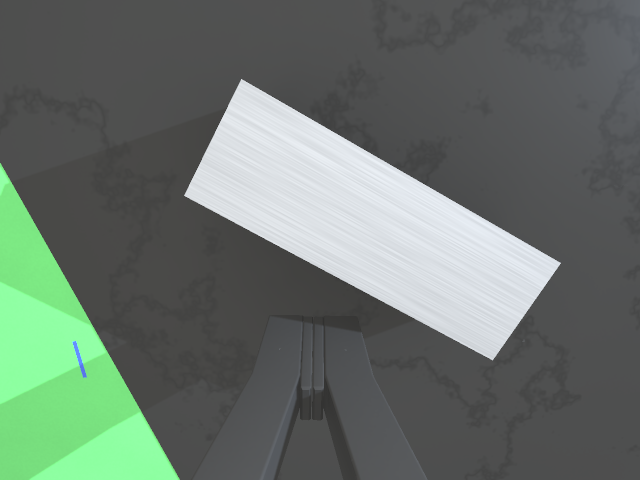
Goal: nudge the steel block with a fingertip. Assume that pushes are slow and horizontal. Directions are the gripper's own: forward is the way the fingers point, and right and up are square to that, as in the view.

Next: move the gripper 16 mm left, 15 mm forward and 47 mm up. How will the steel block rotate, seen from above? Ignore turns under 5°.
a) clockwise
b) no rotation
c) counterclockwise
a

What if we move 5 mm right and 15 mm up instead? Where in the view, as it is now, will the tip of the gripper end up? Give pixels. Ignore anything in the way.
(335, 283)

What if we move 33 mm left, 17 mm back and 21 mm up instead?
(144, 309)
